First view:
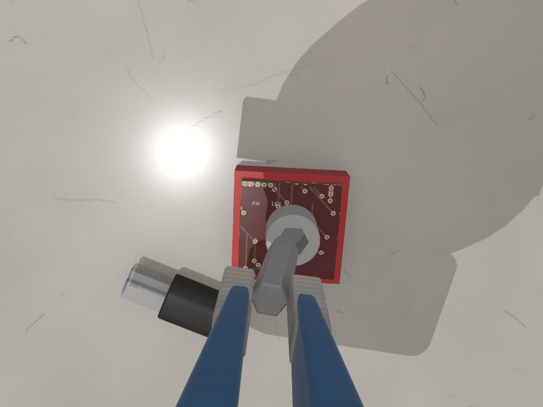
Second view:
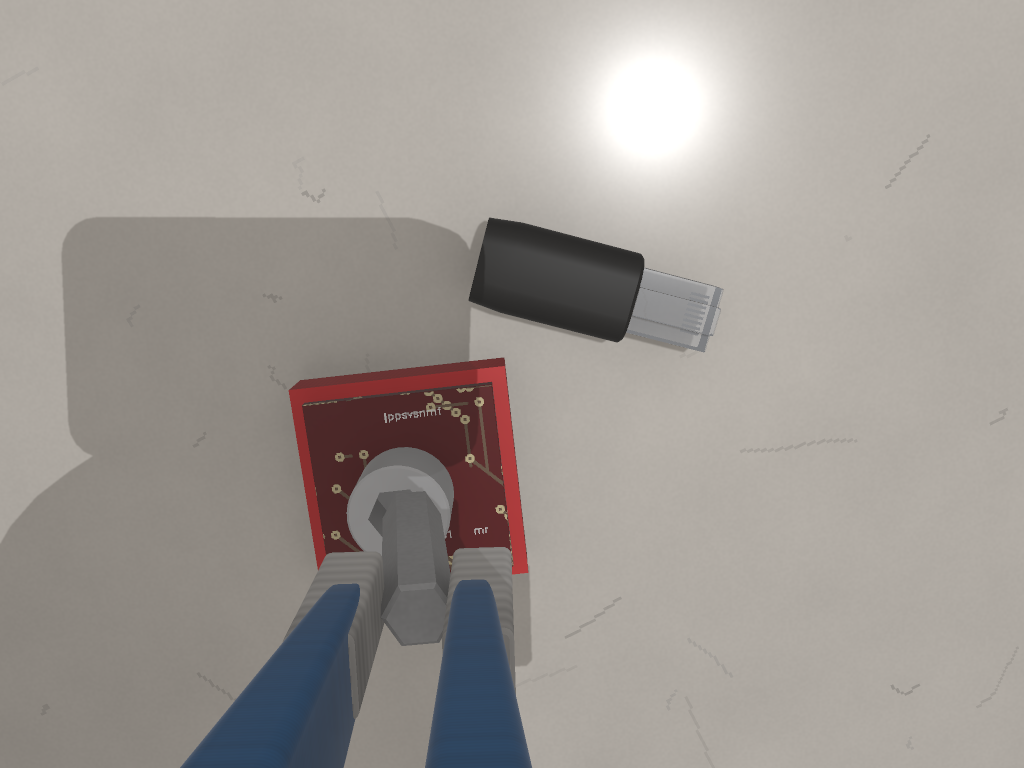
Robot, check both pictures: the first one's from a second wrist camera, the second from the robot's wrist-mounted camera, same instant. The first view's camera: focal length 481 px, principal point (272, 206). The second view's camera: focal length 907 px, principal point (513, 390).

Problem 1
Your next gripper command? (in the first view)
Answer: Tilt the held hex bit's tail end 6° right and 2° to the far side, pivoting on its tip. Roll it 5° counterclockwise, as seen from its tail end. Move the held hex bit 2.9 mm right and 0.9 mm to the near side. Then push it straight in.
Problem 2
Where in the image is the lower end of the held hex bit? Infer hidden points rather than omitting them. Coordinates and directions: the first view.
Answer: (284, 249)
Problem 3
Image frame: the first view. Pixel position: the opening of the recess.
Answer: (292, 241)
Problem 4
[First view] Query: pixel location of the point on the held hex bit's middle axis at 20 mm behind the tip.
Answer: (276, 273)
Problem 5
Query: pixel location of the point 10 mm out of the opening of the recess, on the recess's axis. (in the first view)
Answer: (294, 253)
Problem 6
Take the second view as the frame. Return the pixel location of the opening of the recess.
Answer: (398, 516)
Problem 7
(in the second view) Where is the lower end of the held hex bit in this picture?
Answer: (411, 514)
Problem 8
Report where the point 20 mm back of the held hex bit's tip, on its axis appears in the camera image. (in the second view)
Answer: (415, 563)
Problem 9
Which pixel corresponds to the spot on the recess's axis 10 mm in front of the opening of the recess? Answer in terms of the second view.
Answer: (391, 537)
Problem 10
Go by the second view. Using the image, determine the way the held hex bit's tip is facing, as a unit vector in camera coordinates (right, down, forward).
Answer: [-0.13, -0.21, 0.97]
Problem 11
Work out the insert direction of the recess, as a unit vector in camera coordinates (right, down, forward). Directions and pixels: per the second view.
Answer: [-0.01, -0.20, 0.98]
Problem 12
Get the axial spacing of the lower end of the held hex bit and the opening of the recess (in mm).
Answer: 3.9
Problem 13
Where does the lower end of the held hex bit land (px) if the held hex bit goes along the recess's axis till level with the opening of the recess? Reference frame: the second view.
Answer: (414, 507)
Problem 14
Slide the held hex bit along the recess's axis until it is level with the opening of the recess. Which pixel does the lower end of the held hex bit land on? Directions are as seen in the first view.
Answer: (283, 244)
